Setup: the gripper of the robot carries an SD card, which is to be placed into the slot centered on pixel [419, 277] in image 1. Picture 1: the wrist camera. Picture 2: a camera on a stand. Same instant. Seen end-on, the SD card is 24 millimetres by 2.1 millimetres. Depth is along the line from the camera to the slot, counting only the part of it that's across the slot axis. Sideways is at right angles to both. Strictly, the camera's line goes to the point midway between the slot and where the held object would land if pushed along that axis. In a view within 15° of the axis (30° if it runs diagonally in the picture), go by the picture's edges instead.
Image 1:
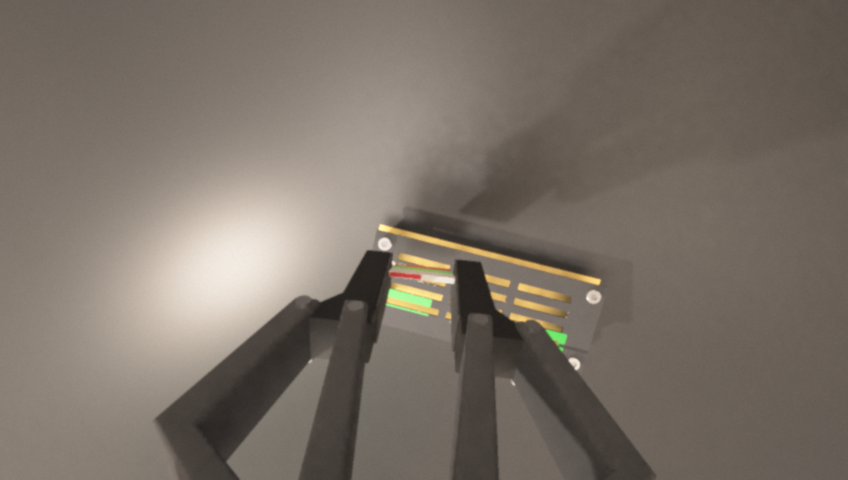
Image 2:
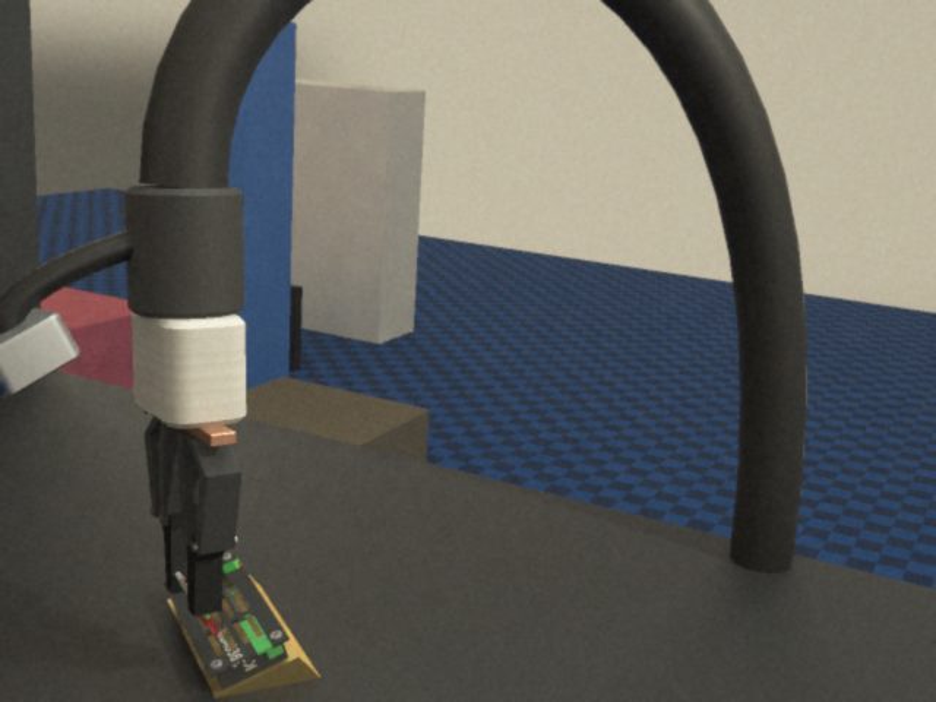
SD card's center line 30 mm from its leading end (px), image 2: [185, 582]
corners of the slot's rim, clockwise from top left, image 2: [218, 628], [224, 625], [237, 647], [231, 650]
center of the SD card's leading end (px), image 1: [422, 268]
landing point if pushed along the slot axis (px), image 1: [424, 264]
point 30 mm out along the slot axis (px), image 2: [210, 591]

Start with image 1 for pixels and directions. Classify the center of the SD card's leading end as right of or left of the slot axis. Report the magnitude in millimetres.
right, 2.2 mm

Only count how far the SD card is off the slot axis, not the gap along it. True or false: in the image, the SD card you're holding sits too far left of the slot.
False
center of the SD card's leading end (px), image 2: [209, 627]
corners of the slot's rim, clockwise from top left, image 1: [394, 267], [446, 280], [444, 287], [393, 274]
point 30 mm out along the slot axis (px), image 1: [412, 293]

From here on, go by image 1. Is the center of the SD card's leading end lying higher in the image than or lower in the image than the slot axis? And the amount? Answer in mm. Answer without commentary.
higher, 6.4 mm

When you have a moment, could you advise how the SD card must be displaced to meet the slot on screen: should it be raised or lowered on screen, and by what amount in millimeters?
Lowered, 6.4 mm
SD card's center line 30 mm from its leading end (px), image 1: [421, 276]
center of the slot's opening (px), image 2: [227, 637]

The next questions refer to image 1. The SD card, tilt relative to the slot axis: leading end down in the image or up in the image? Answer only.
down

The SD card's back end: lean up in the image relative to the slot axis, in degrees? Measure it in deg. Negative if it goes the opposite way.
5

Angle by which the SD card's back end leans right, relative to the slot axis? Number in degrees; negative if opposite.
4

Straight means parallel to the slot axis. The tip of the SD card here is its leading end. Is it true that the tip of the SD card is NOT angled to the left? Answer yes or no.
no
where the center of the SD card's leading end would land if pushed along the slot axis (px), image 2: [215, 642]
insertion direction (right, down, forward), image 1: [0.08, -0.11, 0.99]

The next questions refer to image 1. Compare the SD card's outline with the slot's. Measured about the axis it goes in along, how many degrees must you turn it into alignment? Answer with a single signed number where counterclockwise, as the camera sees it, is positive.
-8 degrees

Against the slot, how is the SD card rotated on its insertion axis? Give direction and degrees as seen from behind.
Anticlockwise 8°

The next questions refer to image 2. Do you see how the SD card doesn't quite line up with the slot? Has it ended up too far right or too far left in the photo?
It's ended up too far left.

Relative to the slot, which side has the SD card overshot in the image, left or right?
Left
